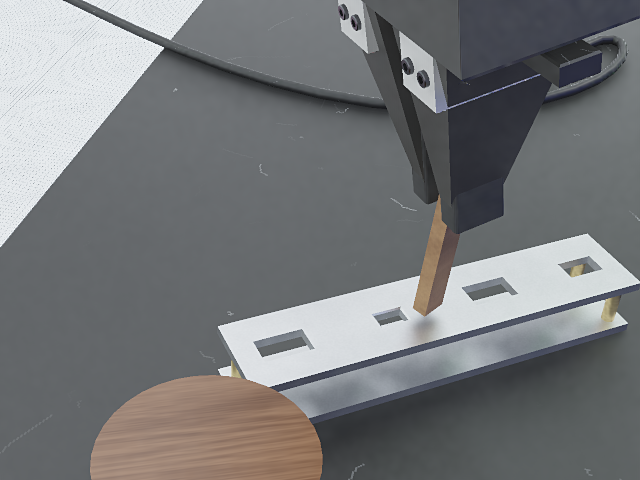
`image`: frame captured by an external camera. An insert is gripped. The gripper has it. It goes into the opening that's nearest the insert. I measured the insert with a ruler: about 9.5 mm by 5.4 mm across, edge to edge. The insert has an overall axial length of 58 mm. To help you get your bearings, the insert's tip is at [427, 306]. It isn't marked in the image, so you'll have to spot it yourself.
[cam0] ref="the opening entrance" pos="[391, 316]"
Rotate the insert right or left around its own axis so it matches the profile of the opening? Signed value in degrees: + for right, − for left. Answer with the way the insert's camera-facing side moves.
-22
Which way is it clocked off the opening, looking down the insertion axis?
Counterclockwise
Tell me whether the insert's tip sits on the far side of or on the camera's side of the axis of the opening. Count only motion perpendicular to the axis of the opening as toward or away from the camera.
far side
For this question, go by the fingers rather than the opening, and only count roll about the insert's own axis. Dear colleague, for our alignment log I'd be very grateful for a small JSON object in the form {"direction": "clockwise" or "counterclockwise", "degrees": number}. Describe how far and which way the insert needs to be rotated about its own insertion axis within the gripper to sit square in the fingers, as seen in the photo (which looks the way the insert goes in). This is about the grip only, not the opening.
{"direction": "clockwise", "degrees": 22}
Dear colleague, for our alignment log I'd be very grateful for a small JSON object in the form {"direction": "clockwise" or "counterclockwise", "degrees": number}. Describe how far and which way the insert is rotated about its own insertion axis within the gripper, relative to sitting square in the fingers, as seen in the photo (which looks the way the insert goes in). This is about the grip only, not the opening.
{"direction": "counterclockwise", "degrees": 22}
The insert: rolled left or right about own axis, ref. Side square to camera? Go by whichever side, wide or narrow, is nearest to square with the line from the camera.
left
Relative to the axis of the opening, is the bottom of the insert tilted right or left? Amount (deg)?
left, 3°
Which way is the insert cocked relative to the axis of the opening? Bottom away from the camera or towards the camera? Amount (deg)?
away, 4°
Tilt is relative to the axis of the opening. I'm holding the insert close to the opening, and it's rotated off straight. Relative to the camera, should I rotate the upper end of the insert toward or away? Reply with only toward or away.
away
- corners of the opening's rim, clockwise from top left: [373, 314], [400, 307], [408, 318], [382, 325]
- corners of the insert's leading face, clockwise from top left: [412, 308], [430, 296], [442, 304], [424, 317]
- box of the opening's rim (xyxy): [373, 307, 408, 325]
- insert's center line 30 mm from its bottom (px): [443, 240]
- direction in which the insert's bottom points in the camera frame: [-0.11, 0.75, 0.65]
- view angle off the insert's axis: 47°
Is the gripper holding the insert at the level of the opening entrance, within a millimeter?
no
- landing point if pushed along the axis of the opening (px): [426, 314]
